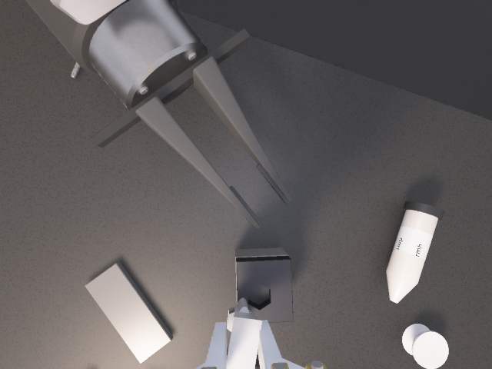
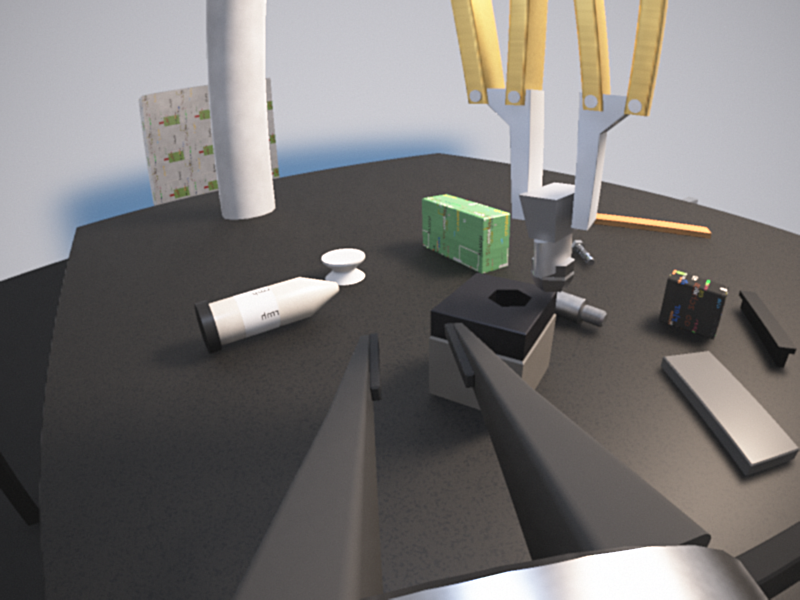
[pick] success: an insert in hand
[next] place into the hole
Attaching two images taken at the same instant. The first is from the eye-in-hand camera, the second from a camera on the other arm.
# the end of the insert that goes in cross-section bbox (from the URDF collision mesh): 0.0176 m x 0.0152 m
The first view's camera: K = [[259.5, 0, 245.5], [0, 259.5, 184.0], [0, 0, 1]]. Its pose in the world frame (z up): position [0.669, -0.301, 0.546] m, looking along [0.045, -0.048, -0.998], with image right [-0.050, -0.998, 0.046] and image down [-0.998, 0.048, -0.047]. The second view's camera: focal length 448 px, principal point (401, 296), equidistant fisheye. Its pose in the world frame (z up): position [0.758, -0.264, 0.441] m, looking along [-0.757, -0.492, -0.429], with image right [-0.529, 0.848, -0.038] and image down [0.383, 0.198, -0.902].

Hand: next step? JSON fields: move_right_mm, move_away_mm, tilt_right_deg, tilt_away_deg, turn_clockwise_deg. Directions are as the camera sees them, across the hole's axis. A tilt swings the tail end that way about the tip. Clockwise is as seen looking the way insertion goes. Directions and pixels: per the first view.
{"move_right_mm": 15.7, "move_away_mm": -7.6, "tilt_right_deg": -2, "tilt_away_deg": 0, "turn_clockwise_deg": -11}
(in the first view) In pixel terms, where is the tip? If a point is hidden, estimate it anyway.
(238, 314)
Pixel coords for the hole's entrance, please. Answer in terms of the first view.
(259, 296)
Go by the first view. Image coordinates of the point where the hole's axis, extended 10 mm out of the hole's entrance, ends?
(260, 302)
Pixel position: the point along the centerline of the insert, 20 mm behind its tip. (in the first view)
(240, 329)
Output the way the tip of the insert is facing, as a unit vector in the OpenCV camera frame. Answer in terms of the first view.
[-0.09, 0.05, 0.99]
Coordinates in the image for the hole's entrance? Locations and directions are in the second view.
(510, 297)
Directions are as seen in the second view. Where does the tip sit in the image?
(551, 286)
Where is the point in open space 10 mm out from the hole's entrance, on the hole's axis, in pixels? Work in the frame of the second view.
(511, 275)
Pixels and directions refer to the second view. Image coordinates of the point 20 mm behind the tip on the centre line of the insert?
(554, 239)
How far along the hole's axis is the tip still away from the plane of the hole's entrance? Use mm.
4.7 mm
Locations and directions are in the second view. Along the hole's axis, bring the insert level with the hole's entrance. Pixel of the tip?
(550, 296)
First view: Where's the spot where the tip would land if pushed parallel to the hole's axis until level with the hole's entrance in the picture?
(238, 311)
